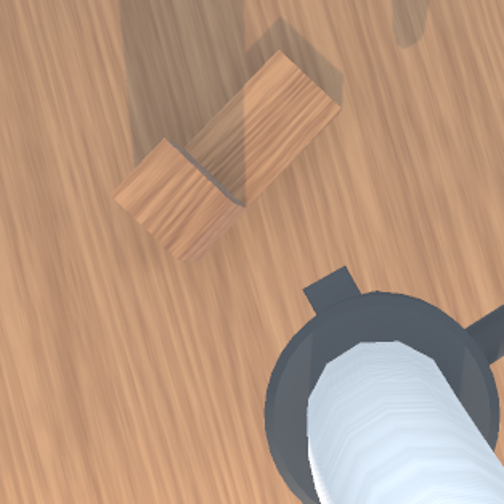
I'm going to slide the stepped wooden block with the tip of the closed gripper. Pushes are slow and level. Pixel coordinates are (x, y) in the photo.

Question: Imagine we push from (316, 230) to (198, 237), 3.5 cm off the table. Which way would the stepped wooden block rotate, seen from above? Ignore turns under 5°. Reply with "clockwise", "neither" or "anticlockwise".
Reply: clockwise
